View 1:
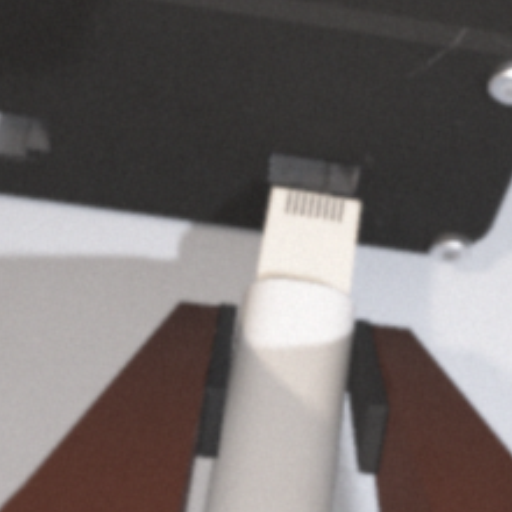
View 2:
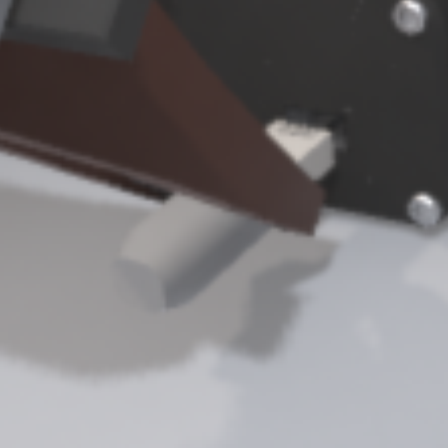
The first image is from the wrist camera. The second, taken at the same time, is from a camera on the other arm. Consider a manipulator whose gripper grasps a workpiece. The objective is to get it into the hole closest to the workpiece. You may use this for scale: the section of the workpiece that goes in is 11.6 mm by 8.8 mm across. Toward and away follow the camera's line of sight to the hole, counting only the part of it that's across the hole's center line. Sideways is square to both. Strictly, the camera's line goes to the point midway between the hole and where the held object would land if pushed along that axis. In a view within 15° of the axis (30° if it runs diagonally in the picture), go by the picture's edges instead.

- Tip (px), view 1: (314, 206)
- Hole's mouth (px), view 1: (313, 174)
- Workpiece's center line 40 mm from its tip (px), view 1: (270, 495)
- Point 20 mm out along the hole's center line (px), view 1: (297, 301)
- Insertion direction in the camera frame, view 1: [0.06, -0.81, 0.59]
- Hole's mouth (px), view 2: (316, 128)
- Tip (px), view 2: (305, 142)
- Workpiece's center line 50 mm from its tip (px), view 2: (143, 280)
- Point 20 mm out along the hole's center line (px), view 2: (260, 177)
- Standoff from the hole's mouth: 5.1 mm
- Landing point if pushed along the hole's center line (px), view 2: (319, 130)
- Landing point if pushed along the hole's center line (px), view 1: (317, 176)
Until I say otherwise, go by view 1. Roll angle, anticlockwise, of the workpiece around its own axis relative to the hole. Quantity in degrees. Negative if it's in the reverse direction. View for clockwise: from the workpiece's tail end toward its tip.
-1
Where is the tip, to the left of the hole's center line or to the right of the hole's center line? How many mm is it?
Right, 0.6 mm
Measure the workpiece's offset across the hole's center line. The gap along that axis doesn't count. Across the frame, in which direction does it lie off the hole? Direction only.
right
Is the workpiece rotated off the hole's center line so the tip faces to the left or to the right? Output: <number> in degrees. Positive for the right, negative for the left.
1
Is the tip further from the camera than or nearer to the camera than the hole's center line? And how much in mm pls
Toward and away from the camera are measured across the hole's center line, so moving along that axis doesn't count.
Further, 0.3 mm
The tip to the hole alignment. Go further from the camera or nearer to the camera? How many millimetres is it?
Nearer, 0.3 mm
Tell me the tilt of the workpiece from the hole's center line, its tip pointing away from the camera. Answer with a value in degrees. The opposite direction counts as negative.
0
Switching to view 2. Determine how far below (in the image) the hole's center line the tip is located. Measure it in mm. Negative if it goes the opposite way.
0.6
